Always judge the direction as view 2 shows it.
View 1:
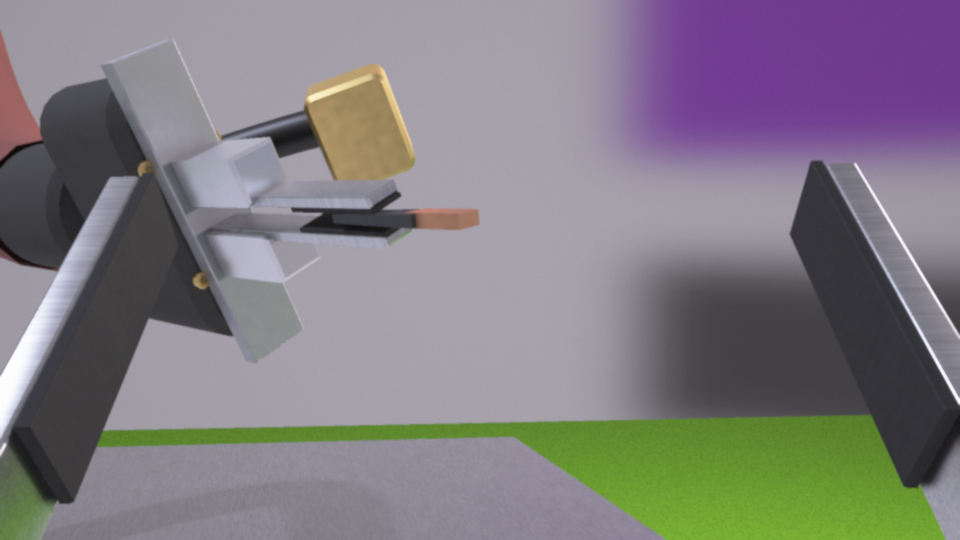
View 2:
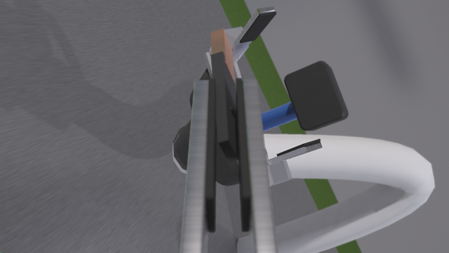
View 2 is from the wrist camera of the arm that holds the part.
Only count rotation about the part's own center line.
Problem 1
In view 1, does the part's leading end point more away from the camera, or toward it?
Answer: Toward

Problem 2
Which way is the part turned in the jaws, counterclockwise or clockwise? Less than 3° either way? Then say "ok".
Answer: Counterclockwise

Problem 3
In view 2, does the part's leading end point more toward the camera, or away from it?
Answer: Away
